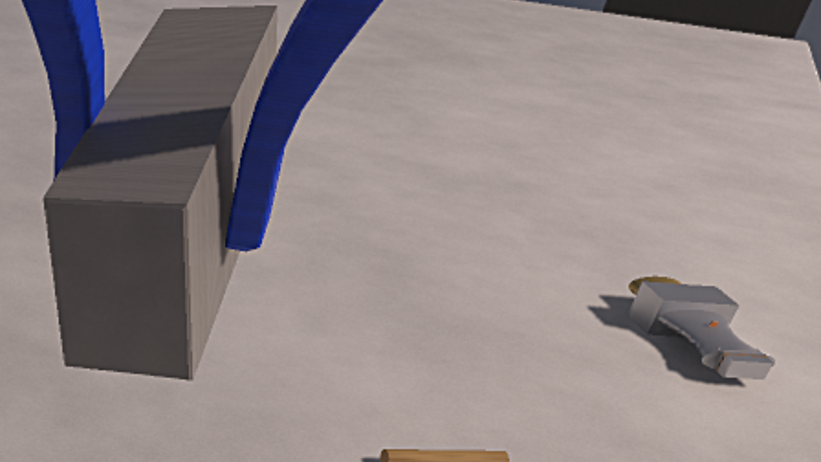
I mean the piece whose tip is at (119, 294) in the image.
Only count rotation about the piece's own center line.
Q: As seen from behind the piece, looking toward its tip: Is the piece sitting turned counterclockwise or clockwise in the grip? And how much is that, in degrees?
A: 9.4° clockwise
